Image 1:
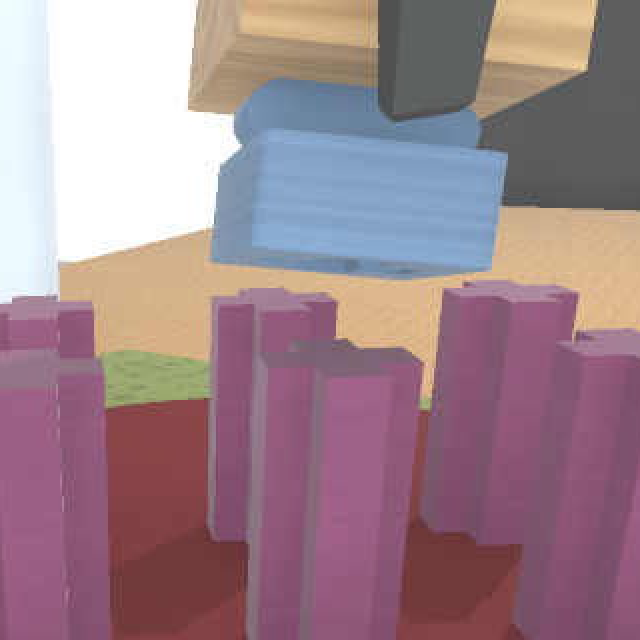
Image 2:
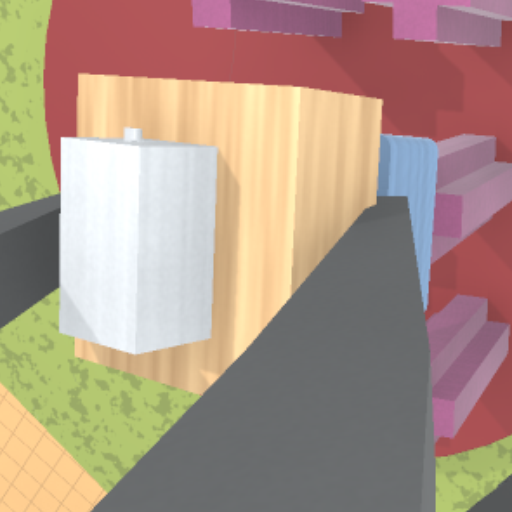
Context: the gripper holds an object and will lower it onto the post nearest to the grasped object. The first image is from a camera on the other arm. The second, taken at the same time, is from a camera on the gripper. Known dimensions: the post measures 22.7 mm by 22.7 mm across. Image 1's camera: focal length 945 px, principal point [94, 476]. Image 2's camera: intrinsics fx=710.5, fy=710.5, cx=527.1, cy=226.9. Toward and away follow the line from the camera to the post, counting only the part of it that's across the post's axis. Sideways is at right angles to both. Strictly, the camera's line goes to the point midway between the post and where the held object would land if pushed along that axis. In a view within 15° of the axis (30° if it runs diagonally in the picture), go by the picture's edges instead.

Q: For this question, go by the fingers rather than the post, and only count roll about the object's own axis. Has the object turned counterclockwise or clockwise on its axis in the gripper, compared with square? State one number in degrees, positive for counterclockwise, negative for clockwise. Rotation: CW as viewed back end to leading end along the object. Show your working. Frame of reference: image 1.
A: Across its leading end, its midline runs from [226, 255] to [445, 276]
Square in the fingers, that would run from [228, 255] to [440, 276]
So it's rolled about 5° clockwise
So: -5
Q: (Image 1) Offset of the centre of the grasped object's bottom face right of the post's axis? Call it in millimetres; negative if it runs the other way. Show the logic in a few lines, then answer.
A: Leading end at [336, 266], post at [337, 357]
Gap along the axis ≈ 12.5 mm
Pushed straight on, it lands at [331, 348]
Its miss has a component of 6.9 px left
Scale that way ≈ 6.79 px/mm
Offset = 6.9 / 6.79 = 1.0 mm
So: -1.0
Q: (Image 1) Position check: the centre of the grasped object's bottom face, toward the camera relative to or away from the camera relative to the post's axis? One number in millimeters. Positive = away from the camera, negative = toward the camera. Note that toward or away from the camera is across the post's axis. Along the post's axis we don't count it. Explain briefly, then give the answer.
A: Image 1: leading end at [336, 266], post at [337, 357]
Image 2: leading end at [360, 218], post at [410, 211]
Let g be the gap along the axis, d the offset away from image 1's camera, and s the offset to the right in image 1
s ≈ -1.0 mm
In image 1 it looks 13.5 mm out along the axis: 0.97 g + 0.25 d = 13.5
In image 2 it looks -3.2 mm across the axis (down is positive): -0.74 d - 0.67 s = -3.2
Solving: g = 12.6 mm, d = 5.2 mm
So: +5.2
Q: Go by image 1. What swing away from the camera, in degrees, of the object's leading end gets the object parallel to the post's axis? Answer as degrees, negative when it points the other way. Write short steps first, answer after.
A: If it were straight, the object would be seen about 81° from end-on
It's seen about 95° from end-on
Its back end leans 95 - 81 = 14° away from the camera, so its leading end points toward the camera
So: +14
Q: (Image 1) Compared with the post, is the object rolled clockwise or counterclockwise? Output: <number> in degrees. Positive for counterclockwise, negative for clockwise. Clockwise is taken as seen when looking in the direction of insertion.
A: +1
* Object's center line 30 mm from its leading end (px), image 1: [362, 54]
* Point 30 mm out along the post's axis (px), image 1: [352, 144]
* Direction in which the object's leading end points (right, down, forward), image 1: [-0.08, 0.98, 0.16]
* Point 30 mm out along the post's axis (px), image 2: [343, 246]
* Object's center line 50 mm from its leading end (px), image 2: [121, 241]
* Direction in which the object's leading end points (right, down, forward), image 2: [0.41, -0.07, 0.91]
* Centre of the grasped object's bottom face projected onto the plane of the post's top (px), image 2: [386, 206]
